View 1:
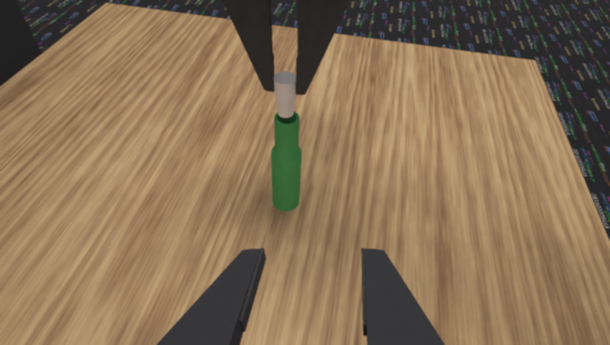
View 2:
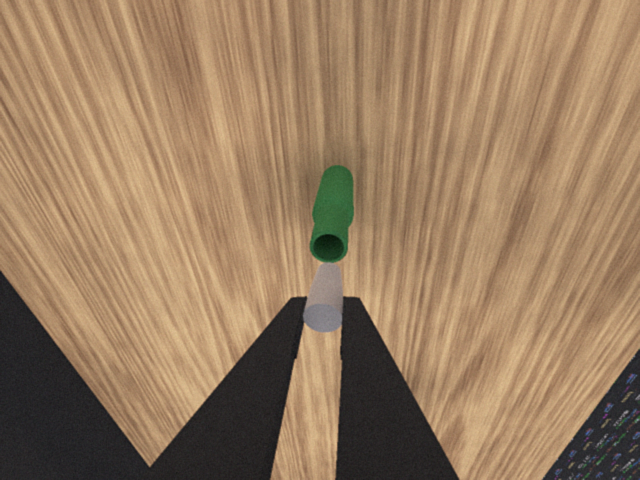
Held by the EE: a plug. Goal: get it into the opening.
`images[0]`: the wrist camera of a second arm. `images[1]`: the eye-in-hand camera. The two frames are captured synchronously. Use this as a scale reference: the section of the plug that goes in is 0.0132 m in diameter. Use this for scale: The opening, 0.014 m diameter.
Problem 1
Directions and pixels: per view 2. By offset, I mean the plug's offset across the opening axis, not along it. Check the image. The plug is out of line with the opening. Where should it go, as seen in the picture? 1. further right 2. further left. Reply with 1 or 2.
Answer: 2
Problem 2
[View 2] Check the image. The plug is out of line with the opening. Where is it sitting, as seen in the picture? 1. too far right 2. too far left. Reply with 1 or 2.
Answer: 1
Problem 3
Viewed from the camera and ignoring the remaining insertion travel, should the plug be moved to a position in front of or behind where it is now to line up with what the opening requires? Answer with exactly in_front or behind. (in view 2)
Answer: in_front
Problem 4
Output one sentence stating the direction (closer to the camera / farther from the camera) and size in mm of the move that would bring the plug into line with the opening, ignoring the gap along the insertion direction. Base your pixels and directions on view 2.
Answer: Move it 6.7 mm closer to the camera.
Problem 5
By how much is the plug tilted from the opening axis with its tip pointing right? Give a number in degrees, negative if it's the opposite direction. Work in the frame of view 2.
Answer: 1
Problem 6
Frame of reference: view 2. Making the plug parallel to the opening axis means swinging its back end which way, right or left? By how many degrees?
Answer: 1° right
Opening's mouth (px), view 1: (286, 117)
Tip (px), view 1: (285, 112)
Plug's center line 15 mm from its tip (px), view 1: (285, 94)
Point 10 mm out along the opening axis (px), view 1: (287, 105)
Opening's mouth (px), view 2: (328, 247)
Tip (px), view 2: (329, 272)
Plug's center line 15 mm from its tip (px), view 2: (325, 295)
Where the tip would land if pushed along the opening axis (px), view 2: (330, 260)
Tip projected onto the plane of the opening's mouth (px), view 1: (285, 123)
